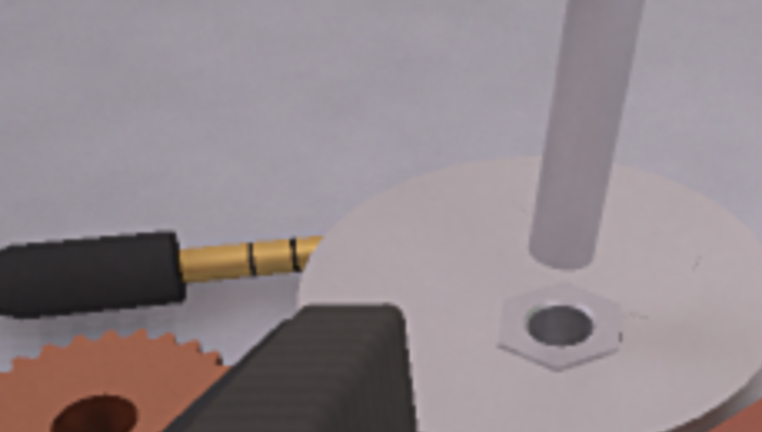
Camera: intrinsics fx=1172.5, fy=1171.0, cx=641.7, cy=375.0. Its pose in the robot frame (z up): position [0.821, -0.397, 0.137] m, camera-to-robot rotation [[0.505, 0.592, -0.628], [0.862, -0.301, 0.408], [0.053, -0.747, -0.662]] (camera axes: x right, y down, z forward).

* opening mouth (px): (560, 322)
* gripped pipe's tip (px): (561, 251)
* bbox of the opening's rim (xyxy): [527, 302, 593, 343]
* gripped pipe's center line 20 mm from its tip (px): (582, 132)
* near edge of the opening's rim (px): (560, 343)
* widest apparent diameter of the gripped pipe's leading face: 67 px
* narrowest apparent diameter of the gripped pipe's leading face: 36 px
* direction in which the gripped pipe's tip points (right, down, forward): [-0.19, 0.76, 0.62]
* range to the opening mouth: 18.5 cm
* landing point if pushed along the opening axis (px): (560, 322)
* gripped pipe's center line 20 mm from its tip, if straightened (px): (562, 133)
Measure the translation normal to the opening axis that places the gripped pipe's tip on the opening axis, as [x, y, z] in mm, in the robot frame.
[0.0, 0.0, 0.0]
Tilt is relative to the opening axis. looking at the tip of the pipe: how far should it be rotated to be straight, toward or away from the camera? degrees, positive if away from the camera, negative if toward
+2°
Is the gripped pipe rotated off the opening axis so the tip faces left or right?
left
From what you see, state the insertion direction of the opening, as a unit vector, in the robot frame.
[0.00, 0.00, -1.00]
